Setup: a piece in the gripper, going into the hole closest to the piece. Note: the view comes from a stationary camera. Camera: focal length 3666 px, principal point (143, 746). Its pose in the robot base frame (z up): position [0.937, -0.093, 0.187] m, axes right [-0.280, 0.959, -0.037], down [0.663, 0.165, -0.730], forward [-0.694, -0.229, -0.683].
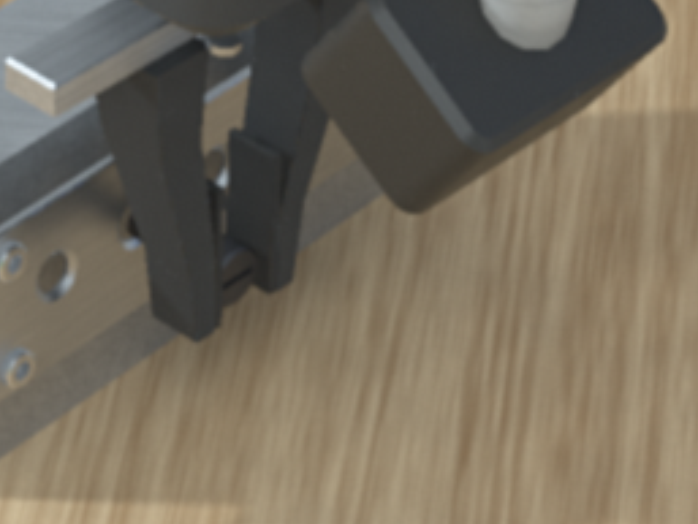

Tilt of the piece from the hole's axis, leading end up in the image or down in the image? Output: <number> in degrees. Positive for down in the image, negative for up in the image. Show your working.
Leading end at (137, 219)
20 mm back along its center line: (223, 271)
If it were straight, that would be at (225, 263)
The difference has a component of 7.9 px down in the image
At about 6.04 px/mm, that's 7.9 / 6.04 = 1.3 mm
Its back end leans asin(1.3 / 20) = 4° that way, so its leading end points up in the image
Final answer: -4

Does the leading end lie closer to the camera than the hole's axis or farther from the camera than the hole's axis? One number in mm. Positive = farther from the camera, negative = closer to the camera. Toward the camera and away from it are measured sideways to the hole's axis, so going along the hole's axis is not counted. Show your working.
Leading end at (137, 219), hole at (137, 222)
Gap along the axis ≈ 0.3 mm
Pushed straight in, it lands at (136, 218)
Its miss has a component of 2.4 px closer to the camera
Scale that way ≈ 3.37 px/mm
Offset = 2.4 / 3.37 = 0.7 mm
Final answer: -0.7

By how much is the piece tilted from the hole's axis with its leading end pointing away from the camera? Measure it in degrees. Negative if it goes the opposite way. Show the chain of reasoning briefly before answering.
Leading end at (137, 219)
20 mm back along its center line: (223, 271)
If it were straight, that would be at (225, 263)
The difference has a component of 0.9 px farther from the camera
At about 3.29 px/mm, that's 0.9 / 3.29 = 0.3 mm
Its back end leans asin(0.3 / 20) = 1° that way, so its leading end points closer to the camera
Final answer: -1

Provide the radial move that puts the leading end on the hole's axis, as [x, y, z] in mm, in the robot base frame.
[-0.2, 0.1, -0.8]

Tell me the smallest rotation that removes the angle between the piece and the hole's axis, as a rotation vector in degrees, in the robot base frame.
[3, -1, 2]

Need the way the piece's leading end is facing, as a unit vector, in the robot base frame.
[-0.47, -0.88, 0.06]
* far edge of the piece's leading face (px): (146, 223)
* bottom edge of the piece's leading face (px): (129, 234)
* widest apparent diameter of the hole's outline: 44 px
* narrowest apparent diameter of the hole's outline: 25 px
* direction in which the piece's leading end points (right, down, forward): [-0.71, -0.50, 0.49]
